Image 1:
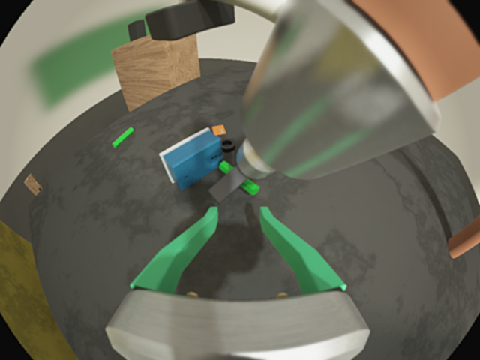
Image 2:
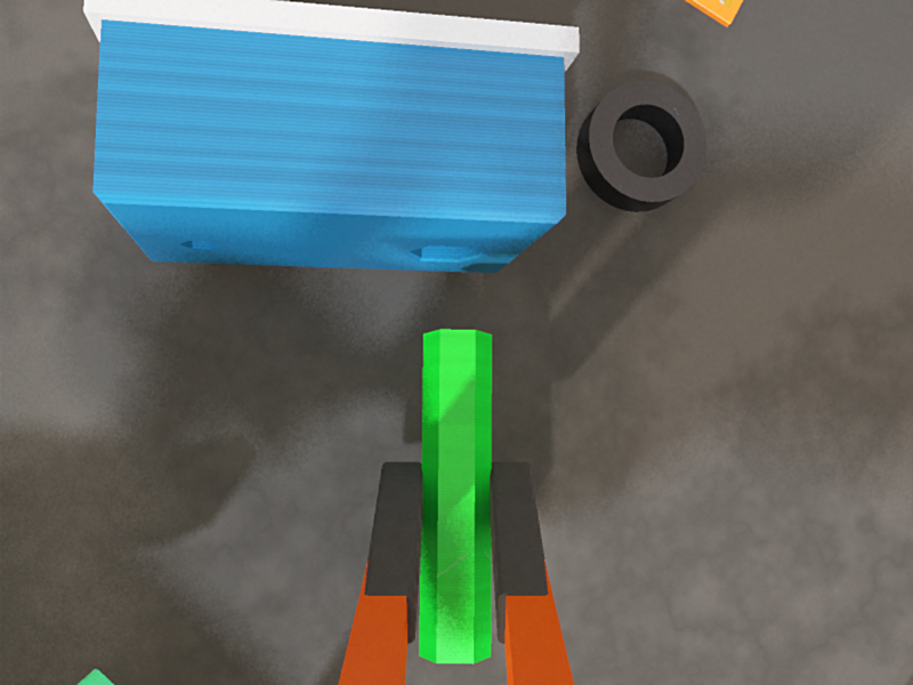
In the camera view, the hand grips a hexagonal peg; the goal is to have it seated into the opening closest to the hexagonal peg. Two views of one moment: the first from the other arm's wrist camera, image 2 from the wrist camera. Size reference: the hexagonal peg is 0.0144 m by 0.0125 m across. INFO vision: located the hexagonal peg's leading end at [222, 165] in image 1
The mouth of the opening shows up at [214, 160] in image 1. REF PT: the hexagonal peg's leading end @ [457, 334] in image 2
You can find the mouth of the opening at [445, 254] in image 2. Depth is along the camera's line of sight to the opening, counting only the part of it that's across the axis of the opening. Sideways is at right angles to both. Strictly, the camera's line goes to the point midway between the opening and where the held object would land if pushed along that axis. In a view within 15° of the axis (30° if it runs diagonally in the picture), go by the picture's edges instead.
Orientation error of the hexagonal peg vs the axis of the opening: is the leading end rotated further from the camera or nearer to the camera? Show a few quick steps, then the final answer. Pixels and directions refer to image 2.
If it were straight, the hexagonal peg would be seen about 83° from end-on
It's seen about 81° from end-on
Its back end leans 83 - 81 = 2° nearer to the camera, so its leading end points further from the camera
Answer: further
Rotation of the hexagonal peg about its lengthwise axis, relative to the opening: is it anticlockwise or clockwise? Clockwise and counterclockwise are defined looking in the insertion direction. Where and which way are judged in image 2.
anticlockwise
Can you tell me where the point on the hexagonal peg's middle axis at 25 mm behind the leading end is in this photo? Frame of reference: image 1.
[234, 174]
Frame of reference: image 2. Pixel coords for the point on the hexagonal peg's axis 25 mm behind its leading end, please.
[456, 453]
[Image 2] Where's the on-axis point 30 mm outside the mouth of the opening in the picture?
[445, 395]
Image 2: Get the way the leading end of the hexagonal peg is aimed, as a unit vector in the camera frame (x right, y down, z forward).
[0.01, -0.99, 0.14]
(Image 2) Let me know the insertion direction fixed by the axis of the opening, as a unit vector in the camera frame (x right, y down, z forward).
[0.00, -0.99, 0.11]
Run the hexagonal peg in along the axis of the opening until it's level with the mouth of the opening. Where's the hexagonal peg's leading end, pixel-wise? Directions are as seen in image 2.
[457, 254]
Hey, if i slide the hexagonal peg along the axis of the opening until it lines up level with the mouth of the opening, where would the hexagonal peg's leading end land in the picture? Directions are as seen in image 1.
[215, 159]
